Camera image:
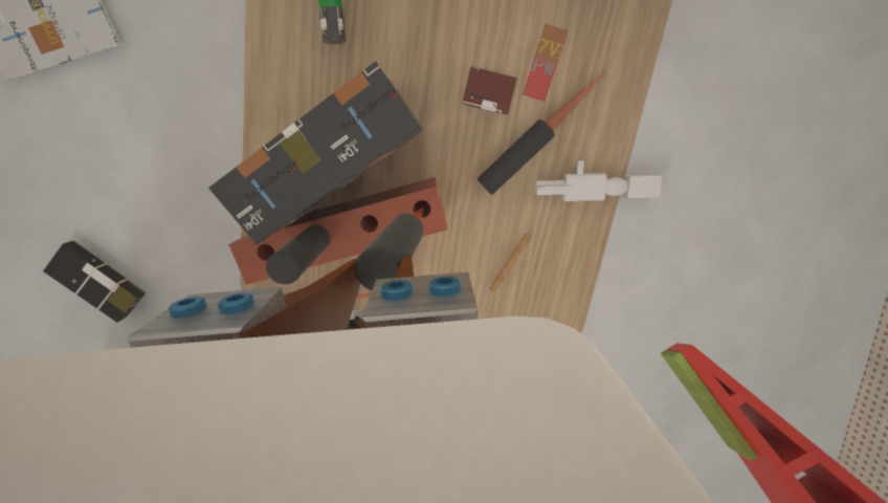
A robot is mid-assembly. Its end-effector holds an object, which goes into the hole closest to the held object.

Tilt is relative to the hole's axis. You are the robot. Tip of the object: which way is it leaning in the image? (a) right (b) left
a

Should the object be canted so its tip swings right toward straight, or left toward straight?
Left
